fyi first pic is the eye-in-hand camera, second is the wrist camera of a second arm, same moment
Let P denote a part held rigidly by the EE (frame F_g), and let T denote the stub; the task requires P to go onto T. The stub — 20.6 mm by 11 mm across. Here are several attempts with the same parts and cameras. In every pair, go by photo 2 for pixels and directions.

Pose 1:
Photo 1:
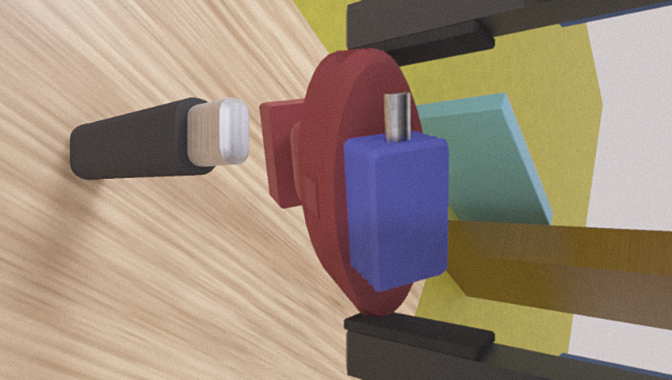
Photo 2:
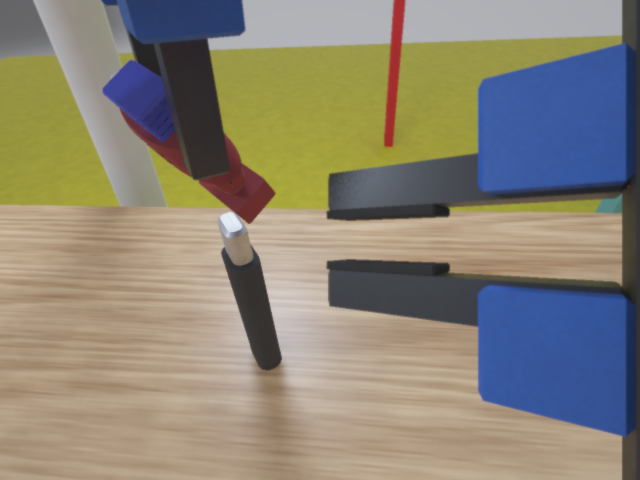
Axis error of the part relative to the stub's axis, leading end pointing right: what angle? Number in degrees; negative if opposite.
22
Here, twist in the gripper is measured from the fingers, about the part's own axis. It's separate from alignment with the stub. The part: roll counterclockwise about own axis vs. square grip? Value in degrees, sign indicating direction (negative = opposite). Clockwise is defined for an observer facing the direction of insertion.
10
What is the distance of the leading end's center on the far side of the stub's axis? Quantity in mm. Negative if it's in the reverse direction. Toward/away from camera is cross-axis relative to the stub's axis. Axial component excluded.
-3.9
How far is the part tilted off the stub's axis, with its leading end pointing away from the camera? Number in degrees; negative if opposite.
22
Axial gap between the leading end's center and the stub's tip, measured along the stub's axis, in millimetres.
16.2 mm

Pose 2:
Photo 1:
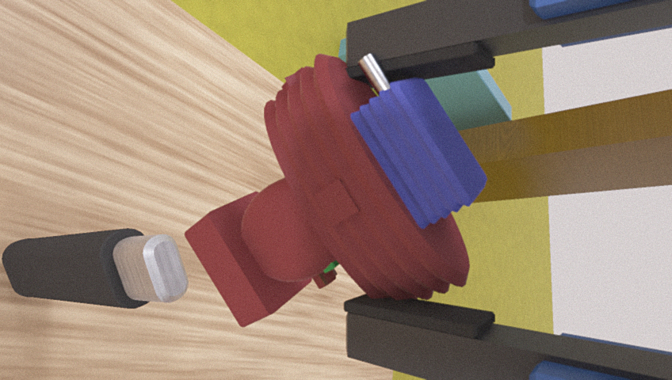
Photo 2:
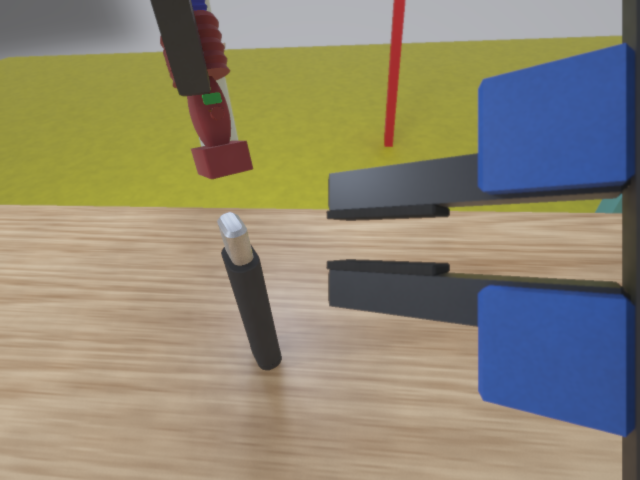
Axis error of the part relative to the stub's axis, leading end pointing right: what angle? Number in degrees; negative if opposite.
0
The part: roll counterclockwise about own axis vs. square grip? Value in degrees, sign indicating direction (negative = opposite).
19
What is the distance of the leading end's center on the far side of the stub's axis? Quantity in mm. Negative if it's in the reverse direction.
0.2
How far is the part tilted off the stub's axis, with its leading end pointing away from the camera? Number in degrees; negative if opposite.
-21
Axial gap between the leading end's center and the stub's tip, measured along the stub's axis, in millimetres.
26.7 mm
